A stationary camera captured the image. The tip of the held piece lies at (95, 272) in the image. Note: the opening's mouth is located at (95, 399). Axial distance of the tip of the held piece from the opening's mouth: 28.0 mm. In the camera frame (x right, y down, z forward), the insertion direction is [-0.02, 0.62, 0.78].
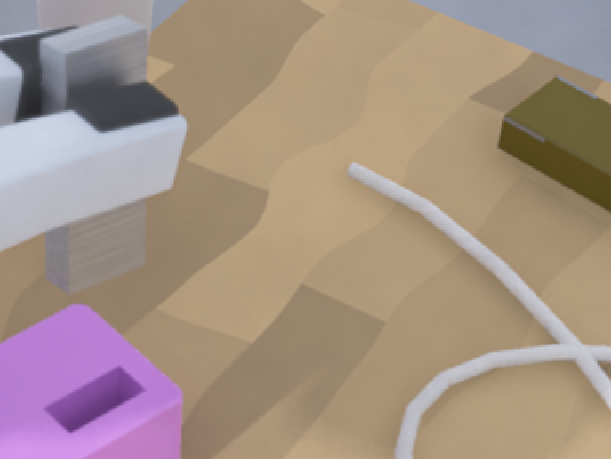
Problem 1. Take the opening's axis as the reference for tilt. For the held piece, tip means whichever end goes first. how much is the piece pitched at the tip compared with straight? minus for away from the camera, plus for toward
+13°
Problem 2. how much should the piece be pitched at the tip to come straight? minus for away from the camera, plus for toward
-13°
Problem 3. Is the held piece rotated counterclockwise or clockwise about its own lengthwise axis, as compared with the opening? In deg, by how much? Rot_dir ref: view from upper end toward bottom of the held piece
0 degrees
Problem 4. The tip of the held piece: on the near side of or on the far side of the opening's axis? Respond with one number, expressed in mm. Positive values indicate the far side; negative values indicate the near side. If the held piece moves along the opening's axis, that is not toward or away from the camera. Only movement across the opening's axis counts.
2.7
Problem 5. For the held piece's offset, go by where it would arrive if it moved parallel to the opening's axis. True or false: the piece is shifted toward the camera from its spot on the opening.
False
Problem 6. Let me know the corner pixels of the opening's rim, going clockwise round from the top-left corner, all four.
(42, 408), (119, 365), (146, 390), (69, 434)
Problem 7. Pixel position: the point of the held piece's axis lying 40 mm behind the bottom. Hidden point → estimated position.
(94, 45)
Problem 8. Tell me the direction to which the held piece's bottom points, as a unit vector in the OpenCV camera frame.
[-0.01, 0.78, 0.62]
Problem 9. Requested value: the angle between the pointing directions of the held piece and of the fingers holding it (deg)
84 degrees
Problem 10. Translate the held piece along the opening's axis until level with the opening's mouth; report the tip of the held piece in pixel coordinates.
(96, 388)
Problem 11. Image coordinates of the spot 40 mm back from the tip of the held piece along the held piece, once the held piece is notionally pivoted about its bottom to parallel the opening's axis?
(94, 76)
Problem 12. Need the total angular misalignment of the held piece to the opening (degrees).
13 degrees
